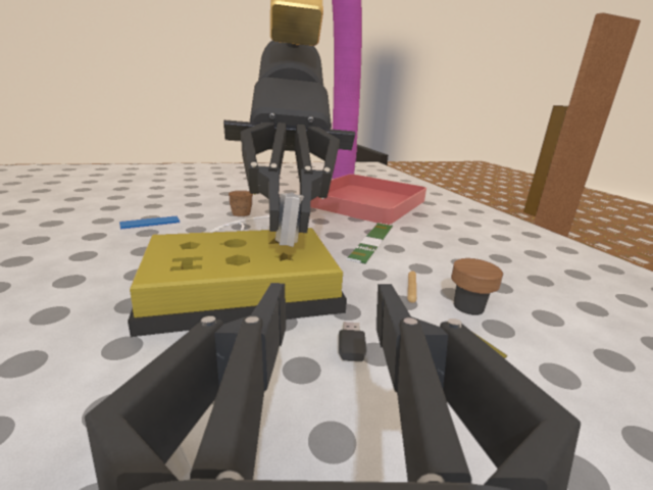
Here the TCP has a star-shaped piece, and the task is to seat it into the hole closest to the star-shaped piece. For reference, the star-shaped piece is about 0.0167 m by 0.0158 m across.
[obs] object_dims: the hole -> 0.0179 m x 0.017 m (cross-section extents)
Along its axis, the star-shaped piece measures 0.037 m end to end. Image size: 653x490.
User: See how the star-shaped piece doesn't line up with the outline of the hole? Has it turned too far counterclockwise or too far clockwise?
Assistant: clockwise
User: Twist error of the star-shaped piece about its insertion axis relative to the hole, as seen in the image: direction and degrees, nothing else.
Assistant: clockwise 10°
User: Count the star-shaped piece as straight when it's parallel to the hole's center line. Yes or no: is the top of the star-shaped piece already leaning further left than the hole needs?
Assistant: no
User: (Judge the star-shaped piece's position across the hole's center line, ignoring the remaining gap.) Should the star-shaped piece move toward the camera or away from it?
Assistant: away
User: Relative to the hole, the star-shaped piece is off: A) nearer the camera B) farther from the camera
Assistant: A
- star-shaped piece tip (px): [286, 242]
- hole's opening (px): [284, 257]
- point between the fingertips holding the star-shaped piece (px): [289, 222]
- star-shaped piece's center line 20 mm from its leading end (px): [289, 217]
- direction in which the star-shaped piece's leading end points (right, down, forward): [-0.16, 0.92, 0.37]
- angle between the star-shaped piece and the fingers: 62°
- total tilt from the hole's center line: 6°
